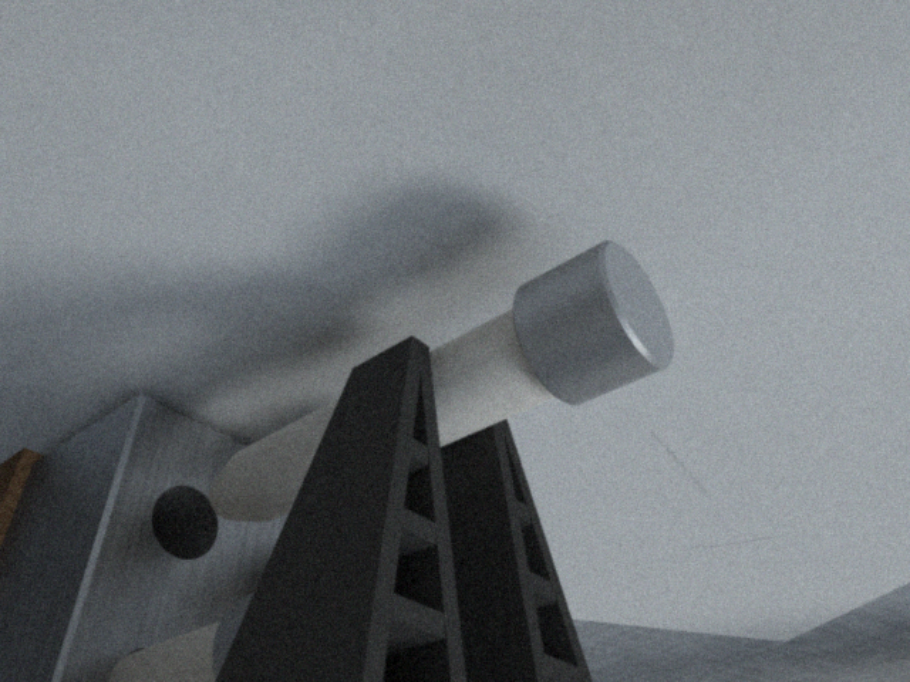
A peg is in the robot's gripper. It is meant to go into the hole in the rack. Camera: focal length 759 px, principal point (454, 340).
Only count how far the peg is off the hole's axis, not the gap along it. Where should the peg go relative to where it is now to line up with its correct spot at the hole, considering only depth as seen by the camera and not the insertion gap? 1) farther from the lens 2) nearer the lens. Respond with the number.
2
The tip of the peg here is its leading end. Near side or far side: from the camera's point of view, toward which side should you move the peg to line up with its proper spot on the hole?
Near side
